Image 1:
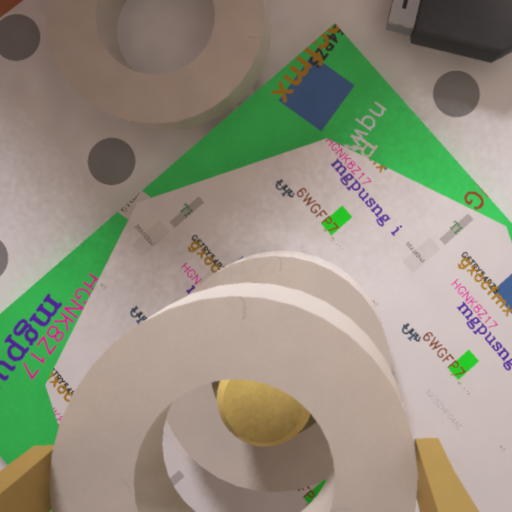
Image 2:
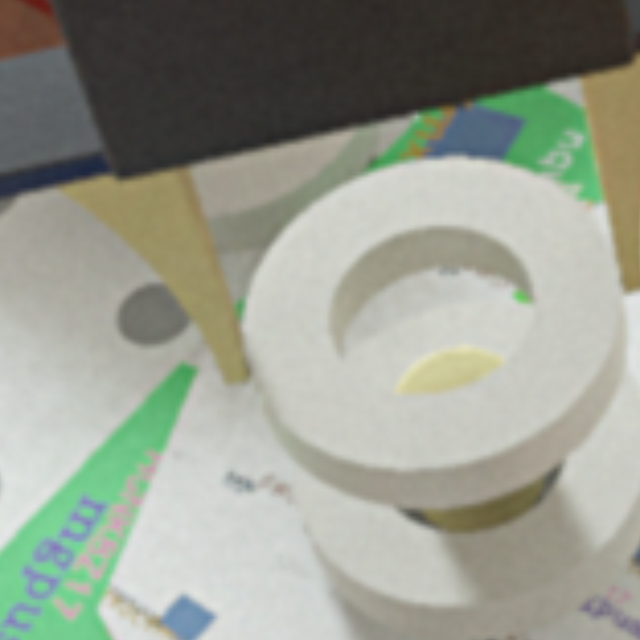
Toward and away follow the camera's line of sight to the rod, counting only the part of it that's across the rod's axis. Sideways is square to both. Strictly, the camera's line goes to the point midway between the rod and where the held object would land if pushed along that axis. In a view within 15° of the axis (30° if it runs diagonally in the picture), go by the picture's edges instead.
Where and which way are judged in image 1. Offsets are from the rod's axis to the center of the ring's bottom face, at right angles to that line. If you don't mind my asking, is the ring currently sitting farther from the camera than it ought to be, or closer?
farther

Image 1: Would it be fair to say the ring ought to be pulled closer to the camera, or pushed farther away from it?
pulled
